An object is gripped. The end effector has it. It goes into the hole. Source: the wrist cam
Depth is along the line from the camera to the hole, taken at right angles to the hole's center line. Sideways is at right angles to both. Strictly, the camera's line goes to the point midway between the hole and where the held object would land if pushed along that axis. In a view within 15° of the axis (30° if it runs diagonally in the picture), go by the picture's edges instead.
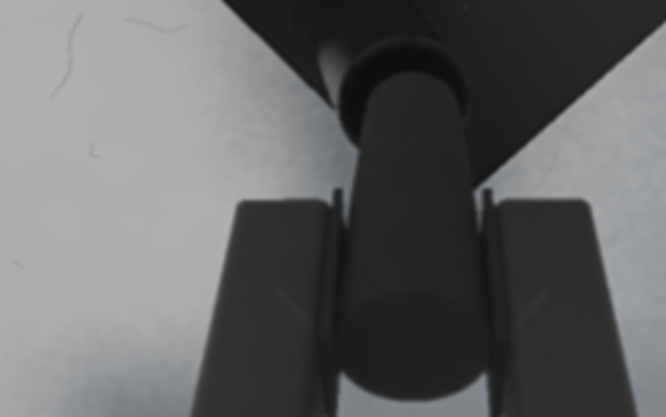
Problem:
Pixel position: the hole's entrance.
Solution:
(405, 103)
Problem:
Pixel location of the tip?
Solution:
(412, 111)
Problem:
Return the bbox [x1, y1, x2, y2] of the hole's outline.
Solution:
[347, 46, 462, 157]
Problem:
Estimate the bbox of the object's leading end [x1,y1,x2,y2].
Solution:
[366, 72, 458, 149]
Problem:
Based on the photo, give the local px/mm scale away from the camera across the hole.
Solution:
7.3
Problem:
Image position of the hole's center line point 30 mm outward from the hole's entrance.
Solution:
(457, 199)
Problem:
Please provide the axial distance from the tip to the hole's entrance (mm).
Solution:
3.0 mm
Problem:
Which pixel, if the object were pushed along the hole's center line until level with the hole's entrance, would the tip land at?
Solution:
(408, 104)
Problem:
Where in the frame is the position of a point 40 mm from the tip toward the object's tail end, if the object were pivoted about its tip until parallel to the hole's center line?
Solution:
(495, 259)
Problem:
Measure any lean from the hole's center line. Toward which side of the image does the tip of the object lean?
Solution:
Right
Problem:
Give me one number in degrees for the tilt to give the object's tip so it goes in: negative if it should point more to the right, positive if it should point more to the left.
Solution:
+16°
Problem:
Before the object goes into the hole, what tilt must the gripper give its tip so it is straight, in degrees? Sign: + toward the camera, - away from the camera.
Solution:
-8°
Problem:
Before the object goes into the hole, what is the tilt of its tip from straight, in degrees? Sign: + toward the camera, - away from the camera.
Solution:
+8°
